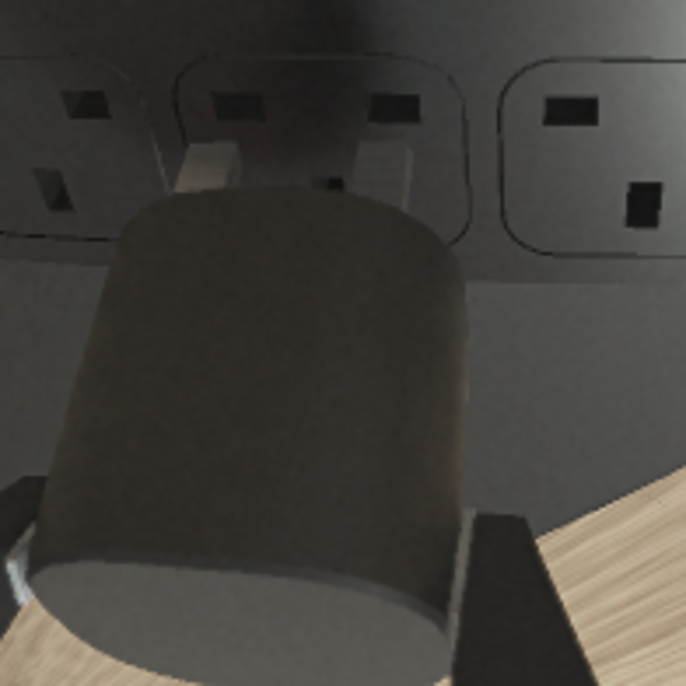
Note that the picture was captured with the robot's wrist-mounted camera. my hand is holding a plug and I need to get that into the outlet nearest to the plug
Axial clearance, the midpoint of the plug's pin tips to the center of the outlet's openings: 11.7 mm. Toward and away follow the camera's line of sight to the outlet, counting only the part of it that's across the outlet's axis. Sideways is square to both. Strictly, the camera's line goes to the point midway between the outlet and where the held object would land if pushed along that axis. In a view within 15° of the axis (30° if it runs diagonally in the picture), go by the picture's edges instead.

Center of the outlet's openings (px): (323, 161)
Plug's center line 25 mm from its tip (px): (283, 359)
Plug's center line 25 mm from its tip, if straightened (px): (272, 347)
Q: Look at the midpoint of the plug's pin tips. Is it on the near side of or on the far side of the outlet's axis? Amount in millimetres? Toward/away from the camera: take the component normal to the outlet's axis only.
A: 2.8 mm to the near side
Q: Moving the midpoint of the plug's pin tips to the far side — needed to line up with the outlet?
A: Yes
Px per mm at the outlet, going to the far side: 5.2
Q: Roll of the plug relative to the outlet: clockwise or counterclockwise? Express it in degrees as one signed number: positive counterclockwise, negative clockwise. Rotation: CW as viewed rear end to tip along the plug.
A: 0
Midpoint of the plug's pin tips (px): (311, 202)
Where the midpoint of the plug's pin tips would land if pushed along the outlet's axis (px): (327, 146)
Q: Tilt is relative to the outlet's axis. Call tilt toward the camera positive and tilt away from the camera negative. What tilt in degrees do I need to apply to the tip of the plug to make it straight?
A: -4°
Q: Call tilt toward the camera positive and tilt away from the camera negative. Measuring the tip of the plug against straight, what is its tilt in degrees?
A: +4°
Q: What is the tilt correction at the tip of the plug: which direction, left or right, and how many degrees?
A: Right, 4°
